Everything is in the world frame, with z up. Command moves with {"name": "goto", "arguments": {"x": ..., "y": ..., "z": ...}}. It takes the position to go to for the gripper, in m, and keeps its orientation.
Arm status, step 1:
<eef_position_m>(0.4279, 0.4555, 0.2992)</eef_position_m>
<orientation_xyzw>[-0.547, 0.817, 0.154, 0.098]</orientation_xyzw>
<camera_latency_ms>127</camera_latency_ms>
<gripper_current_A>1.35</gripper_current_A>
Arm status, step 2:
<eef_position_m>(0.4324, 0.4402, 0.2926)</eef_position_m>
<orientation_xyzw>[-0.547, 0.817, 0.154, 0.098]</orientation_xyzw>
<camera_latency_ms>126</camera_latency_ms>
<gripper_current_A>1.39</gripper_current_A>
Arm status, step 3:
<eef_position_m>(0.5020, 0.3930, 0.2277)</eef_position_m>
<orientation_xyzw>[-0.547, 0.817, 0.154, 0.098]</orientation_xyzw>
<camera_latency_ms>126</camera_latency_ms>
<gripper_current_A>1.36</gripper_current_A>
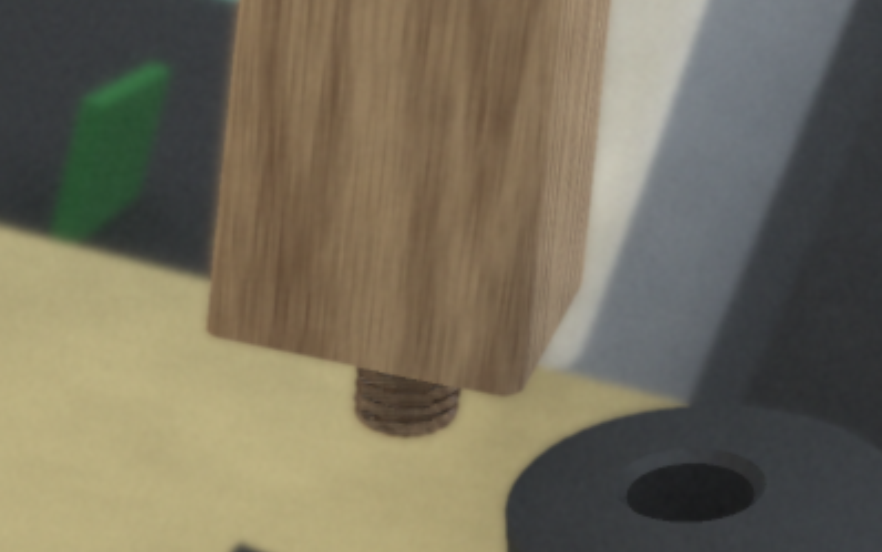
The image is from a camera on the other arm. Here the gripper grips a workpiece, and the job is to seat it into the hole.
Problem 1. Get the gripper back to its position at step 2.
{"name": "goto", "arguments": {"x": 0.4324, "y": 0.4402, "z": 0.2926}}
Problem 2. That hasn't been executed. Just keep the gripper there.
{"name": "goto", "arguments": {"x": 0.5020, "y": 0.3930, "z": 0.2277}}
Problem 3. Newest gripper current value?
1.36 A
